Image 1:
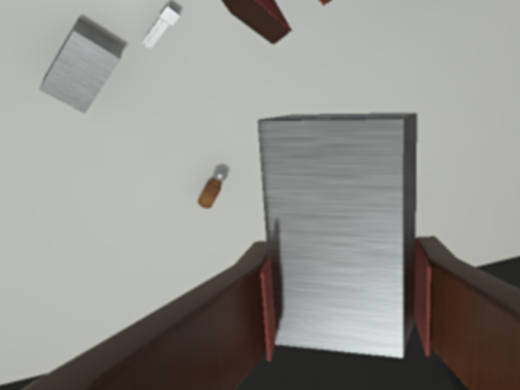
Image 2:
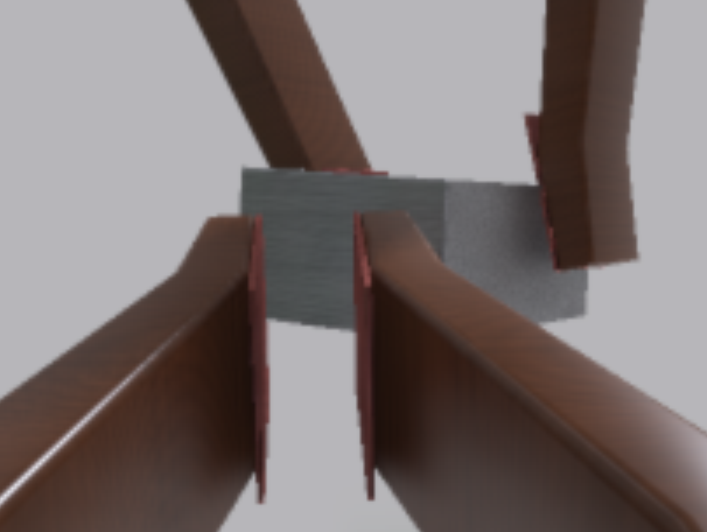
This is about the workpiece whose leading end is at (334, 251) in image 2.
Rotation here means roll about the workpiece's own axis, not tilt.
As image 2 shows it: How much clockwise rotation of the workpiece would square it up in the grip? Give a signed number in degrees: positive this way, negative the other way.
-16

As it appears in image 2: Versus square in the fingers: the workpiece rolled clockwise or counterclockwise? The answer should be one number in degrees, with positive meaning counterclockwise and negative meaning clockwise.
-16
